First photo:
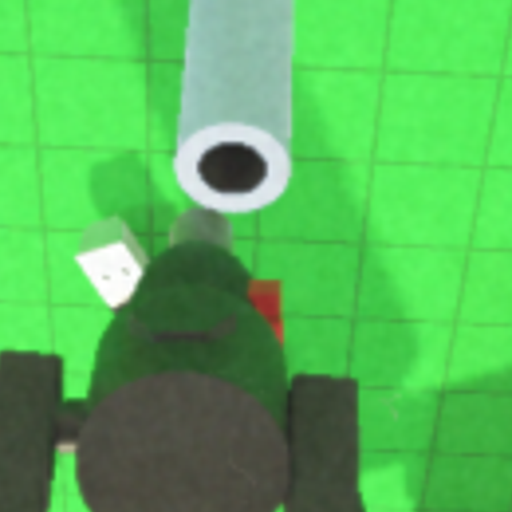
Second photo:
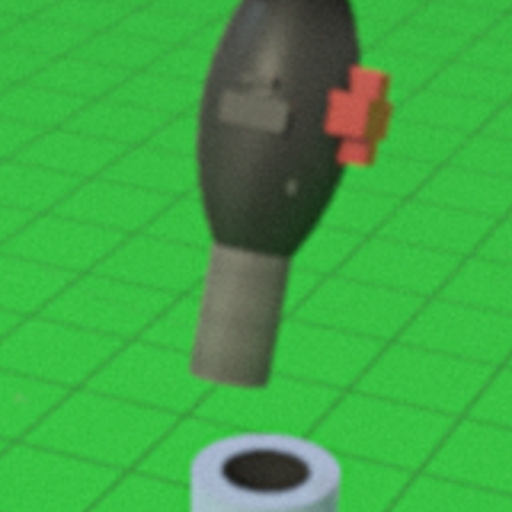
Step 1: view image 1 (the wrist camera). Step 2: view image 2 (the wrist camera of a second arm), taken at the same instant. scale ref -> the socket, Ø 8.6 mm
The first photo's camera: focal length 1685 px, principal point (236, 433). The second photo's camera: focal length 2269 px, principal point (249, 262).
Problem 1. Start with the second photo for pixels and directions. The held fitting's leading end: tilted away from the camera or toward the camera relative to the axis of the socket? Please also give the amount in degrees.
20 deg toward
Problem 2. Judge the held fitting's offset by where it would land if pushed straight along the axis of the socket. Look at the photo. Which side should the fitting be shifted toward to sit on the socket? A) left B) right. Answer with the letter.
B
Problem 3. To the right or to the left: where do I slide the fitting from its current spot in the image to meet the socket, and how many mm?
To the right, 4 mm
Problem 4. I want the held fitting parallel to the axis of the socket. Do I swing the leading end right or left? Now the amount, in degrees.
9 deg right
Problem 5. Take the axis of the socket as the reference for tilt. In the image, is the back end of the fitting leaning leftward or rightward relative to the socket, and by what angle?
Rightward, 9°
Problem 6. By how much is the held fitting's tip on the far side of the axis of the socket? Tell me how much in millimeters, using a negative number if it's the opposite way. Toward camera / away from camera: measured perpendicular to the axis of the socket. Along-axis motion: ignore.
-1
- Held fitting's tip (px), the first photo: (202, 235)
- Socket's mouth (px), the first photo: (232, 168)
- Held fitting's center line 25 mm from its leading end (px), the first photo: (194, 322)
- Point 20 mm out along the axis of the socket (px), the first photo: (225, 286)
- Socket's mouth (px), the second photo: (265, 470)
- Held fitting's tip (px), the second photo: (228, 380)
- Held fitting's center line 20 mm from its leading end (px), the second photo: (269, 163)
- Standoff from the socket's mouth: 10 mm
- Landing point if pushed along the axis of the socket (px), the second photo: (225, 472)
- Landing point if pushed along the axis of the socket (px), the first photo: (205, 180)
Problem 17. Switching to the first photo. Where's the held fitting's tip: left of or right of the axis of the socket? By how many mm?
3 mm left
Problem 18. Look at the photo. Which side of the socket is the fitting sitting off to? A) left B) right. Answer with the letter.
A
